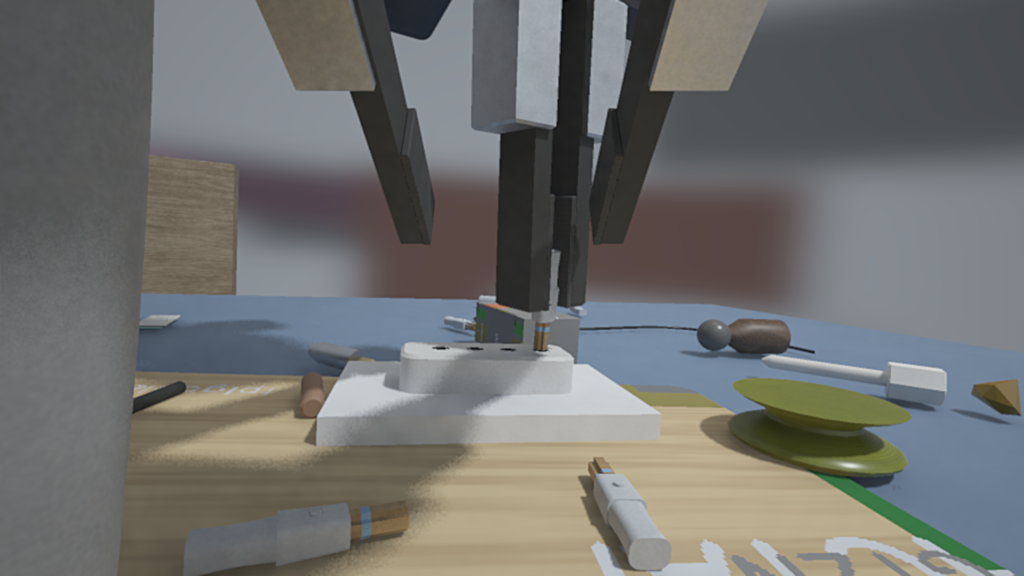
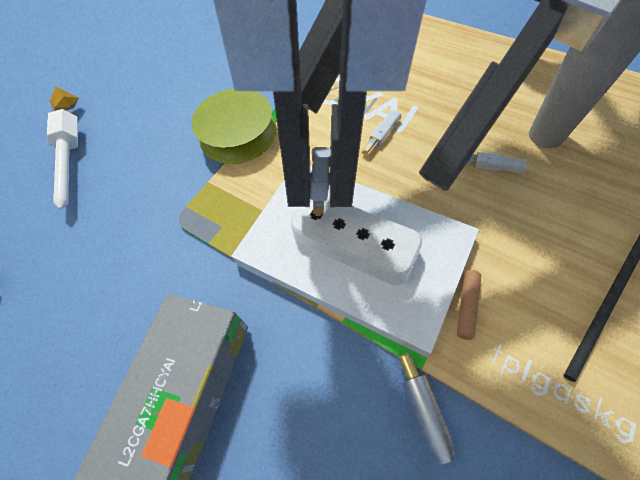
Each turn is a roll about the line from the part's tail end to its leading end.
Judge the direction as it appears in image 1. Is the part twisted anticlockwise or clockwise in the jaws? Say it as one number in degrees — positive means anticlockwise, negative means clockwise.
0

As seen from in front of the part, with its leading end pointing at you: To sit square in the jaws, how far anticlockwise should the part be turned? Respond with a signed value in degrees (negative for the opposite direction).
0
